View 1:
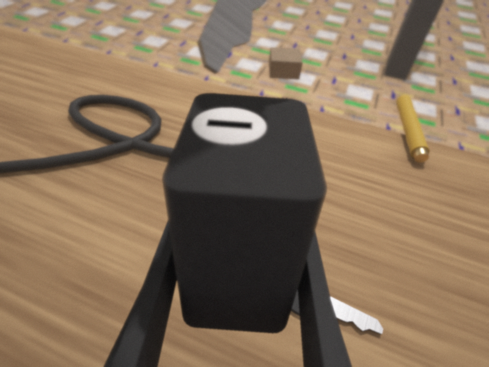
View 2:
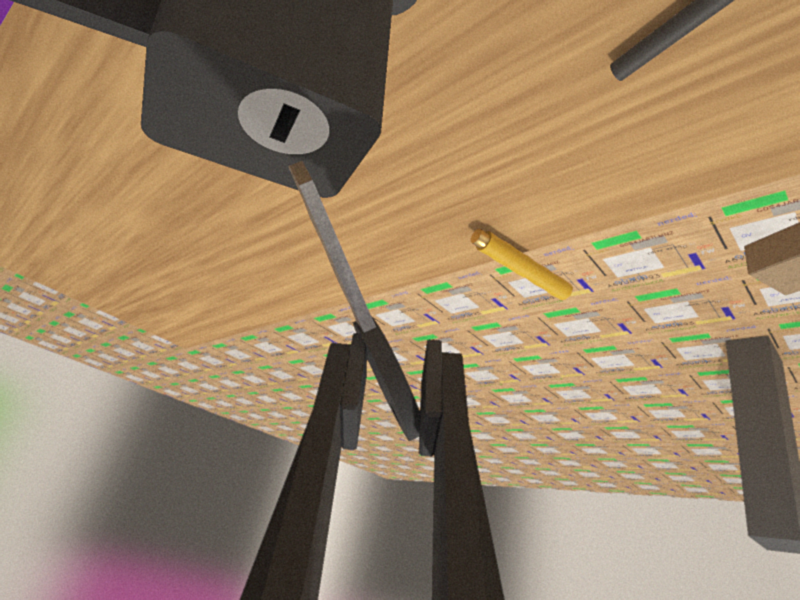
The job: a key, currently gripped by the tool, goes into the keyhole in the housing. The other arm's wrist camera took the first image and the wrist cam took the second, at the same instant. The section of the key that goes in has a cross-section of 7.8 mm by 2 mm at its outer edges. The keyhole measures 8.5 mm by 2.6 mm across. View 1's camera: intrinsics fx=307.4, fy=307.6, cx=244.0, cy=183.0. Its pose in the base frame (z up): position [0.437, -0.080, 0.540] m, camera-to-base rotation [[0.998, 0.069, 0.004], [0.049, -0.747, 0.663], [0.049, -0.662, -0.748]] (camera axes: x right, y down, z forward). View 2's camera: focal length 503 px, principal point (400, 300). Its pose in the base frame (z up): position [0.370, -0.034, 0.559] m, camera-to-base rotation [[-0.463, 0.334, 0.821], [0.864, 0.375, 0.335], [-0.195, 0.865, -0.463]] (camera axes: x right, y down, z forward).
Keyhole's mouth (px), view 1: (229, 124)
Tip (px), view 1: (211, 69)
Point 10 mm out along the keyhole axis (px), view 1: (231, 71)
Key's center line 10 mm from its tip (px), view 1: (234, 19)
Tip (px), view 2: (295, 163)
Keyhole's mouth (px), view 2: (284, 123)
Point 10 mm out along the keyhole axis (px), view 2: (274, 176)
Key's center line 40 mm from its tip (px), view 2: (398, 399)
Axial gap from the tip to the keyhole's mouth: 9.3 mm
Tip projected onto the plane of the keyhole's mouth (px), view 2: (303, 113)
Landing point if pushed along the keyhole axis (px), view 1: (211, 118)
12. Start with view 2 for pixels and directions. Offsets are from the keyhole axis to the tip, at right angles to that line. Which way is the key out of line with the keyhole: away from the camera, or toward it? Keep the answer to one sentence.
It is out of line toward the camera.
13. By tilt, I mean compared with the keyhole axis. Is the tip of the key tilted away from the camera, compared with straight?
No
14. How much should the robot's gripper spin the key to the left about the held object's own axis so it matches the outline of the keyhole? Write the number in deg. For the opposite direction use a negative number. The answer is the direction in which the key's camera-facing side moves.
-19
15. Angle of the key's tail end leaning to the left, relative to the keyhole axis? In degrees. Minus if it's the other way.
-35
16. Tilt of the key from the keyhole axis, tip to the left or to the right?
Left
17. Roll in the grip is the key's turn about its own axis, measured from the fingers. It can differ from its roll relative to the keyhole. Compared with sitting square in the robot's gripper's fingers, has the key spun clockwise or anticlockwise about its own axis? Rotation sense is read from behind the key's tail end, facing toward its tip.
Clockwise
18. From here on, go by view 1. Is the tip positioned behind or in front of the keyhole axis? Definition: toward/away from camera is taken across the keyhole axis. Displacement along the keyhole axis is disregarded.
Behind
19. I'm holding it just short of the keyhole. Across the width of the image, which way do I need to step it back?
To the right.
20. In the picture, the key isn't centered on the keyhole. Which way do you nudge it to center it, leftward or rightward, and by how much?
Rightward, 3.4 mm
